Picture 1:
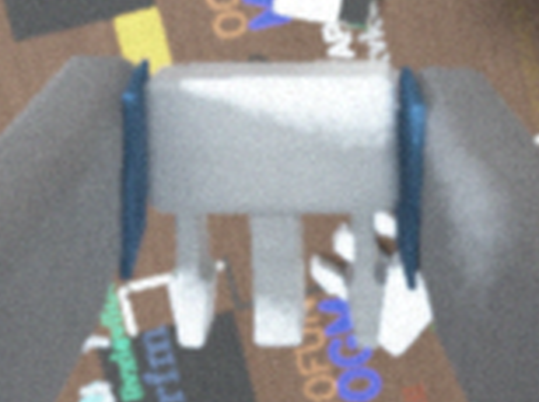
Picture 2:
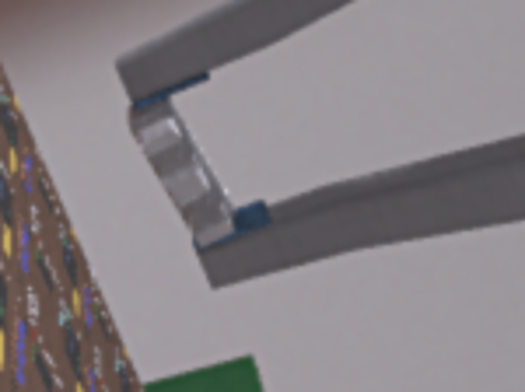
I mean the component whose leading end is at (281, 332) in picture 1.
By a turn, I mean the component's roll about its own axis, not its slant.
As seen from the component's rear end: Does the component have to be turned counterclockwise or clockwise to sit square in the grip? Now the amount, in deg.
6° counterclockwise
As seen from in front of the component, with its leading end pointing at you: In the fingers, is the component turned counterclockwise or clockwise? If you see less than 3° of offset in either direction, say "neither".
counterclockwise
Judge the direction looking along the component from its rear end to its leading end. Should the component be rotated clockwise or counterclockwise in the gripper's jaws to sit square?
counterclockwise
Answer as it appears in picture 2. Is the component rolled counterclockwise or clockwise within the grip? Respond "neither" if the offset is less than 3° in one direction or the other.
counterclockwise
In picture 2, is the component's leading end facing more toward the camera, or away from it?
toward
